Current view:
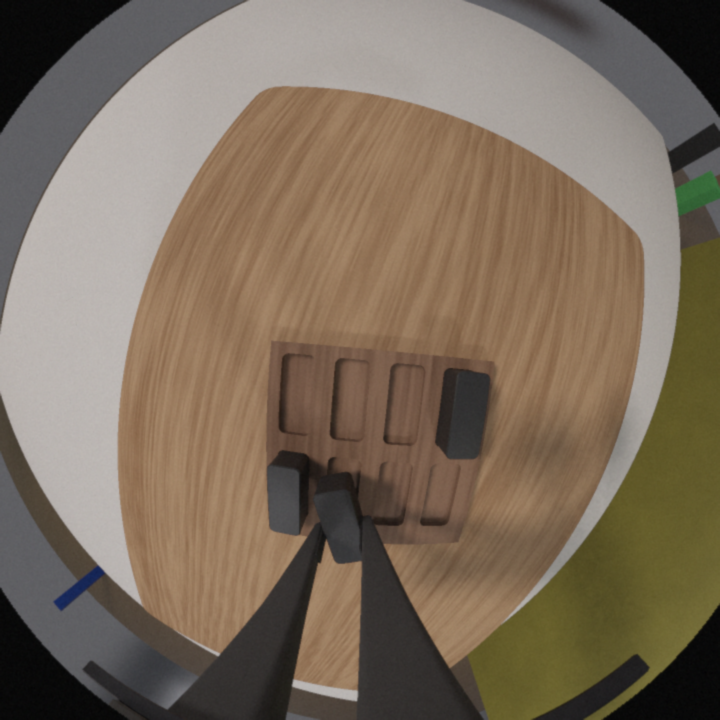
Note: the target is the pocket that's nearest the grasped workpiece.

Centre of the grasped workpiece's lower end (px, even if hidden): (344, 507)
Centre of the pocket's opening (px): (342, 492)
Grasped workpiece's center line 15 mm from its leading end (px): (342, 521)
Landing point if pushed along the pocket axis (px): (345, 500)
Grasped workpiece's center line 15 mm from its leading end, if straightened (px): (341, 523)
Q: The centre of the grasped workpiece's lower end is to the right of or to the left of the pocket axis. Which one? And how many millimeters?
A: Right, 2.2 mm
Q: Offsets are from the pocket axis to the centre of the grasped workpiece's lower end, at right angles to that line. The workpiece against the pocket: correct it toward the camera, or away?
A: toward the camera
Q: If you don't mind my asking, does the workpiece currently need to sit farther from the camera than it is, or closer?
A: closer
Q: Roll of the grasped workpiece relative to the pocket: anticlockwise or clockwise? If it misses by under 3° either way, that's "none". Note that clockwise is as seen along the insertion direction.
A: Anticlockwise
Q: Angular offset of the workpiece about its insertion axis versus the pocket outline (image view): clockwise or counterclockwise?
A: counterclockwise
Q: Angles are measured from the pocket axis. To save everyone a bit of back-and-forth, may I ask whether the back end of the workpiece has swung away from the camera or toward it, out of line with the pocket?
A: Toward
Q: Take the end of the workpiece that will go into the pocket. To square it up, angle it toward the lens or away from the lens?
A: Toward the lens
